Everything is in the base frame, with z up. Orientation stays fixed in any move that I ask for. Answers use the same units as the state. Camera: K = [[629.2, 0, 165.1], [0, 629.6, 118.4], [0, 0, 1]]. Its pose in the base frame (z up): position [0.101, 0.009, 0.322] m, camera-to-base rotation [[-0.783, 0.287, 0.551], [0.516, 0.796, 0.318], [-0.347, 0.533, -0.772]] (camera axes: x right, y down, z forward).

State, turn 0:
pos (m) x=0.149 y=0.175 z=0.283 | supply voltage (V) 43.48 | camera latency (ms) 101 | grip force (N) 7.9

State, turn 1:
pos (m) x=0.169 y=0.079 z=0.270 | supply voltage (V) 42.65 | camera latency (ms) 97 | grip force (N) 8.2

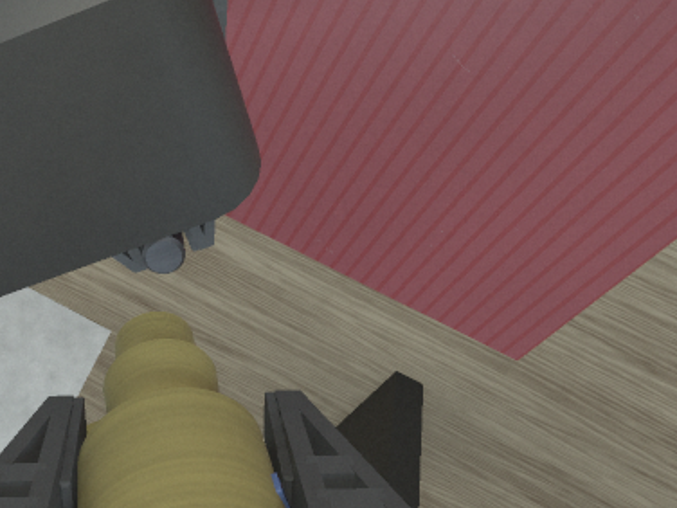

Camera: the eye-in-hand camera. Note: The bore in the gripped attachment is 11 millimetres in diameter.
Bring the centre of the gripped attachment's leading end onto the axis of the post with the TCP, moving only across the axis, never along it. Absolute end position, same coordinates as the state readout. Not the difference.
x=0.167 y=0.081 z=0.269
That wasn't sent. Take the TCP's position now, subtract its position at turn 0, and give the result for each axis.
x=0.020 y=-0.096 z=-0.013
